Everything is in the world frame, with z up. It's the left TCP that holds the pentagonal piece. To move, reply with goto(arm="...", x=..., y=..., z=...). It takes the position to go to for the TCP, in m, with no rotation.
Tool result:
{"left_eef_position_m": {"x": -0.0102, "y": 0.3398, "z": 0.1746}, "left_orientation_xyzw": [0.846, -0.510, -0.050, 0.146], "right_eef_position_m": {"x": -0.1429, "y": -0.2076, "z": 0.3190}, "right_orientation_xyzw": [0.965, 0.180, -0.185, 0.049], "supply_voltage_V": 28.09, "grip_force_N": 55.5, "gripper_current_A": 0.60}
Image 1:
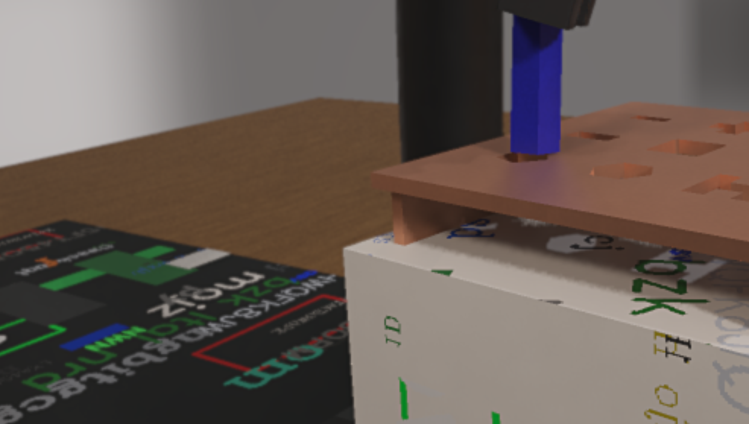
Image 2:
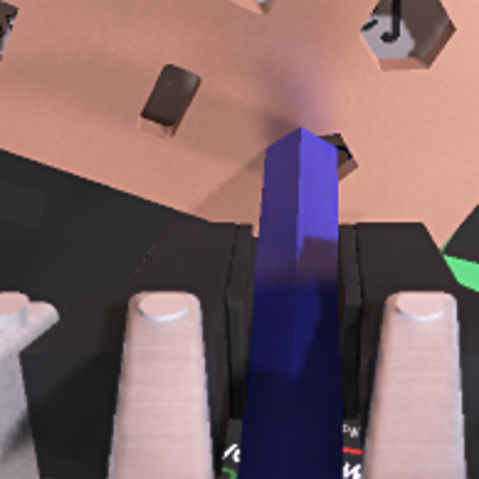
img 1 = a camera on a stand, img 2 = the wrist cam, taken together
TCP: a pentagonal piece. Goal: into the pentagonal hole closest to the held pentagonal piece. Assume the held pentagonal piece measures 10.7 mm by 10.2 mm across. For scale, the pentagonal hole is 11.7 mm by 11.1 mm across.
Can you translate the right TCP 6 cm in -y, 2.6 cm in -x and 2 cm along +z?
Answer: goto(arm="right", x=-0.1689, y=-0.2676, z=0.3390)
